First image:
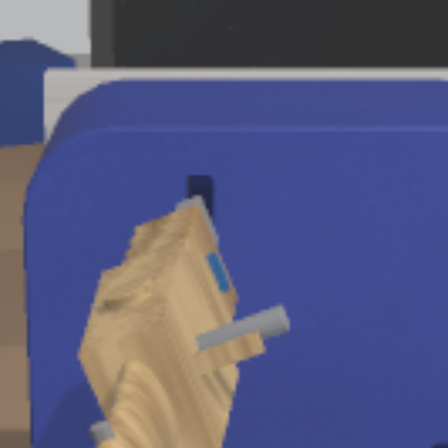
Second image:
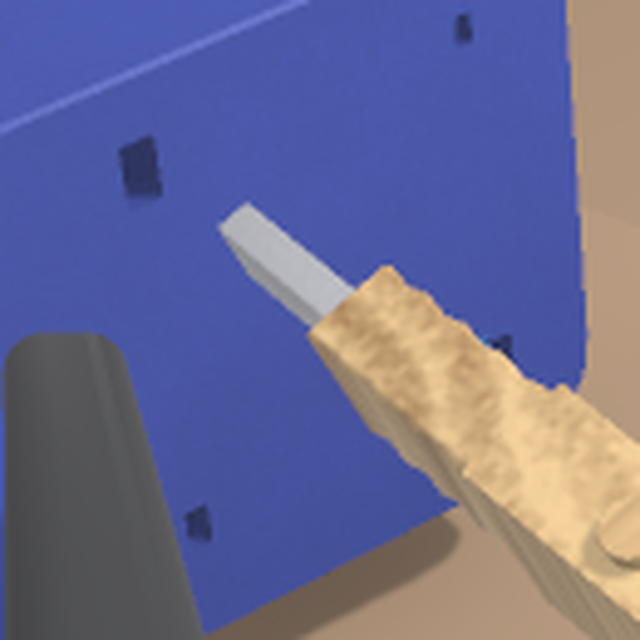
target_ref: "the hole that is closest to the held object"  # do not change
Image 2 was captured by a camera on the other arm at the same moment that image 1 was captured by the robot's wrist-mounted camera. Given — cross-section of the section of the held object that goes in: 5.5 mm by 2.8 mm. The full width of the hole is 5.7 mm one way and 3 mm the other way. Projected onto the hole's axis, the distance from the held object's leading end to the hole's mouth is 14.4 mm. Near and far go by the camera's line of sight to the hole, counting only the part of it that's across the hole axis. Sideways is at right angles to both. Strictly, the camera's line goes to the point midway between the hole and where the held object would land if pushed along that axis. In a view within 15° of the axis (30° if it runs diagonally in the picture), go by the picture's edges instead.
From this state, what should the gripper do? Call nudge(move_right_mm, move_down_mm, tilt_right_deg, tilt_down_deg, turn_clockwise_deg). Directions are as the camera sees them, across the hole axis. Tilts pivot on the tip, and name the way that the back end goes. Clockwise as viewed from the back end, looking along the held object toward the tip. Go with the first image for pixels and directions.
nudge(-0.2, 1.3, 2, 0, 22)
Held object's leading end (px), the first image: (197, 221)
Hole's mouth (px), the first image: (200, 199)
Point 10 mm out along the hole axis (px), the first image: (197, 222)
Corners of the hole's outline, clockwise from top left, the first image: (186, 175), (213, 175), (213, 223), (187, 223)
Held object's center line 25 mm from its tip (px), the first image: (179, 290)
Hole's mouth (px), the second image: (141, 173)
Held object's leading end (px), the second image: (247, 238)
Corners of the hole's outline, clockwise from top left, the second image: (118, 148), (153, 133), (163, 197), (129, 213)
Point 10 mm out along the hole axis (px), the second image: (214, 229)
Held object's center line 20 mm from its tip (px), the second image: (410, 374)
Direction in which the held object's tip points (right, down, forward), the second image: [-0.44, -0.40, 0.80]
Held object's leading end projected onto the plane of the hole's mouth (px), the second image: (140, 157)
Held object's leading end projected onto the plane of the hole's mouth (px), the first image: (201, 188)
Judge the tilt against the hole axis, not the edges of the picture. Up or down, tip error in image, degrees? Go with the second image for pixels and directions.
Up 2°
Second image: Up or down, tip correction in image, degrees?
Down 2°
